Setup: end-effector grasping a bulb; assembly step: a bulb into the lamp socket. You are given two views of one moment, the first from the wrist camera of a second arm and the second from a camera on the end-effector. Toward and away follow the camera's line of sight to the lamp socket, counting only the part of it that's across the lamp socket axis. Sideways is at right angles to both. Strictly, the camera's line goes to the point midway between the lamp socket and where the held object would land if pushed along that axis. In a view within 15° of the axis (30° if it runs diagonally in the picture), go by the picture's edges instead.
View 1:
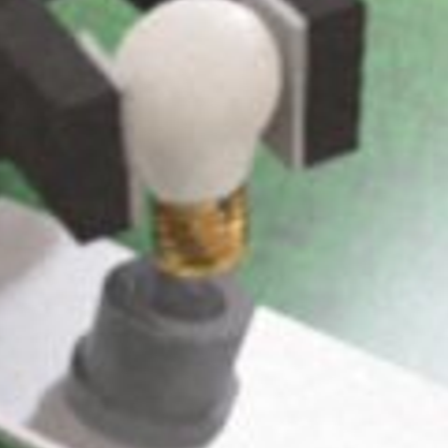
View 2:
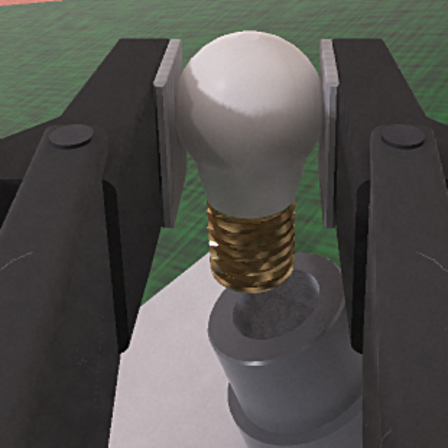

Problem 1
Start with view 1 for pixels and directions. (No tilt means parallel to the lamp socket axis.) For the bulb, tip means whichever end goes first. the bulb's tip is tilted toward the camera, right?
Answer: no
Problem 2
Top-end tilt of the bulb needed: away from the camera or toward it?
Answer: The top end needs tilting 11° away from the camera.
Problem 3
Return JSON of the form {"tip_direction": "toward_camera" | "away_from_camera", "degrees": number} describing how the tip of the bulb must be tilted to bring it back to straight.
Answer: {"tip_direction": "toward_camera", "degrees": 11}
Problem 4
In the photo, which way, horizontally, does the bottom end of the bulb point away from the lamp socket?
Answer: Right
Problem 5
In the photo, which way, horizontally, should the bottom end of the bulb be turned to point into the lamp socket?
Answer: Left
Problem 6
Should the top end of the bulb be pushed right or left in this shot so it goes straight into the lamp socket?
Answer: Right.
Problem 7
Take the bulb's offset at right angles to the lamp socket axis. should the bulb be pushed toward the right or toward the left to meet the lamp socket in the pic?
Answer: toward the left
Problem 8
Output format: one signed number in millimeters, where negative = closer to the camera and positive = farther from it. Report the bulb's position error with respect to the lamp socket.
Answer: 0.6
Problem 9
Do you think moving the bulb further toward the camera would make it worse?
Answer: No
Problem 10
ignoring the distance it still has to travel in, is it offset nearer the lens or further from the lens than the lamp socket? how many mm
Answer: further from the lens, 0.6 mm
